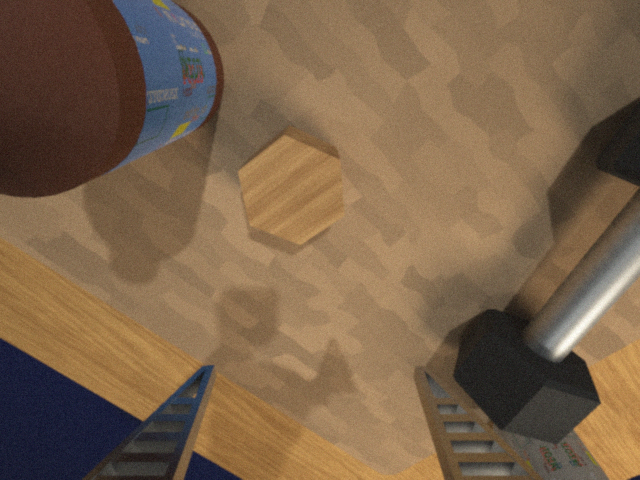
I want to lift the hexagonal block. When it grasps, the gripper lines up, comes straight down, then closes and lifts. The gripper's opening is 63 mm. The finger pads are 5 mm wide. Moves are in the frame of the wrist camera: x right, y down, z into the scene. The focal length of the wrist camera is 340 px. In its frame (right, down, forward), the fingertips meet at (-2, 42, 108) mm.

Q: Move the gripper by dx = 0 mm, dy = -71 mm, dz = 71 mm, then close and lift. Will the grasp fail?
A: Yes

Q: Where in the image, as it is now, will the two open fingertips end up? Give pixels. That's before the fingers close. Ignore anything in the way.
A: (256, 182) and (376, 183)
